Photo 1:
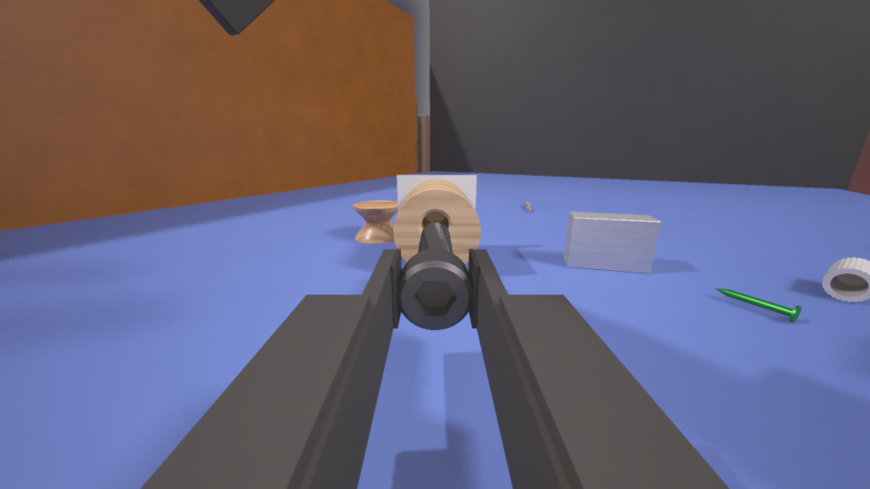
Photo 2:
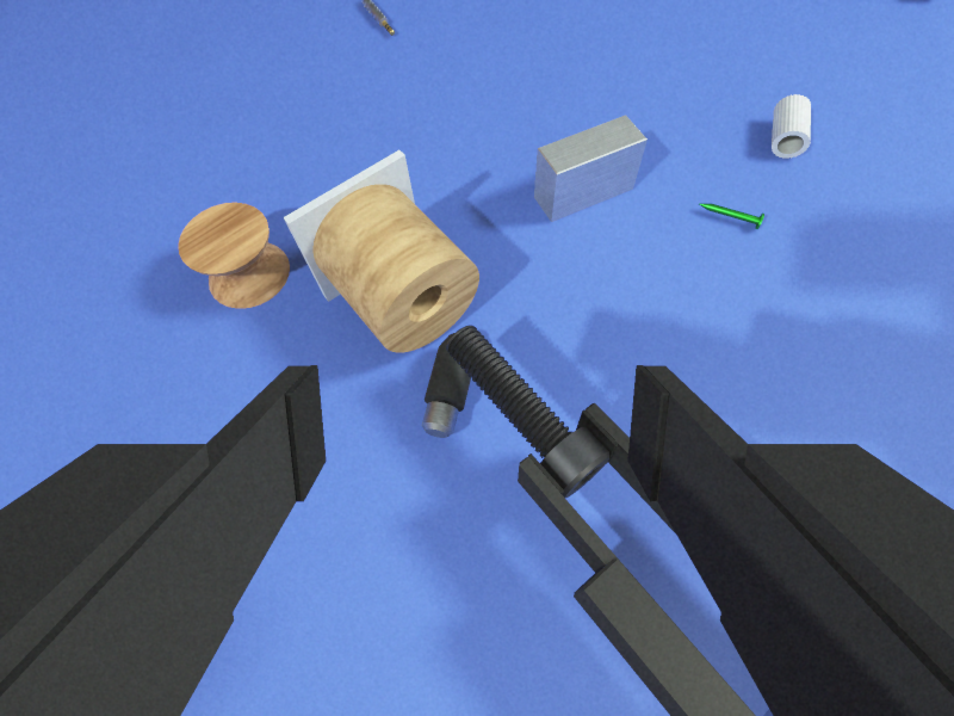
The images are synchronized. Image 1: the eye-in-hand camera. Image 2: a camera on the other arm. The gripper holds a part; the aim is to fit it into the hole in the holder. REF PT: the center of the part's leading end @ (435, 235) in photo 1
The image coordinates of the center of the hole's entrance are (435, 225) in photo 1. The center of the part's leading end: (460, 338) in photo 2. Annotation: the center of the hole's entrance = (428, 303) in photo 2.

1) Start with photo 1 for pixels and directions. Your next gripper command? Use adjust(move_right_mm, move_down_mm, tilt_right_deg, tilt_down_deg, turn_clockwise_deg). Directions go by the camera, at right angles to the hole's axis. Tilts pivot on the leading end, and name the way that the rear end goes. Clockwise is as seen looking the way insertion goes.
adjust(0.0, -0.1, 0, 0, 0)
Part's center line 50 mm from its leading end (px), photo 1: (435, 269)
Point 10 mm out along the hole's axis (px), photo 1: (435, 229)
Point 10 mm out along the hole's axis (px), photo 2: (442, 318)
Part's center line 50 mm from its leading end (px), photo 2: (539, 425)
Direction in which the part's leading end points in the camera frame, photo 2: [-0.62, -0.68, 0.38]
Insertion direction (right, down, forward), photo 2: [-0.62, -0.68, 0.38]
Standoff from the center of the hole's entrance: 22.4 mm
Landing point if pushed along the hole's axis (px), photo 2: (428, 303)
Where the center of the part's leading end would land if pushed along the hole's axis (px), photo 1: (435, 226)

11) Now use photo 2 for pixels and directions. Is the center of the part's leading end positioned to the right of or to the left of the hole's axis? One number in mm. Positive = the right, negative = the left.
0.0
